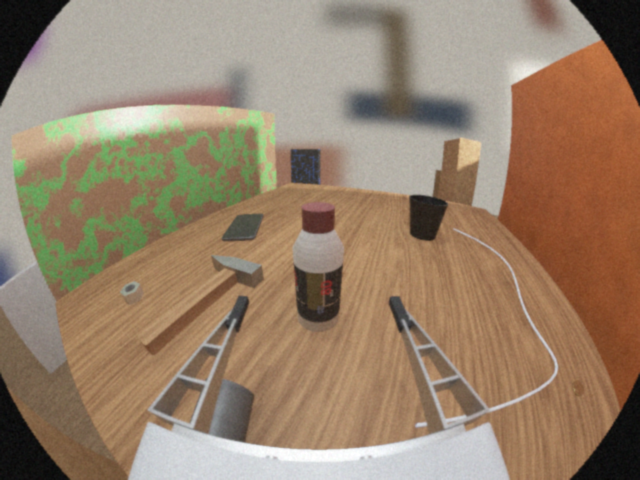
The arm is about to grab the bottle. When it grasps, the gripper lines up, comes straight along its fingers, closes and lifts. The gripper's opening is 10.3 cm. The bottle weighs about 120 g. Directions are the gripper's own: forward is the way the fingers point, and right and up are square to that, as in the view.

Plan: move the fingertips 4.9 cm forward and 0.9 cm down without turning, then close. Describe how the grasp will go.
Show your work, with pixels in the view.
Open fingertips: (264, 272) and (373, 272)
Their height above the table: 6.4 cm
Way in: clear.
The fingers overlap it by 1.7 cm from their tips.
Width at the pads: 4.3 cm
Once gripped, the pads press on it about 15° from head-on.
Weight: about 120 g
Center of mass: (318, 277)
The pads can hold that.
Answer: It's held firmly, and lifts cleanly.
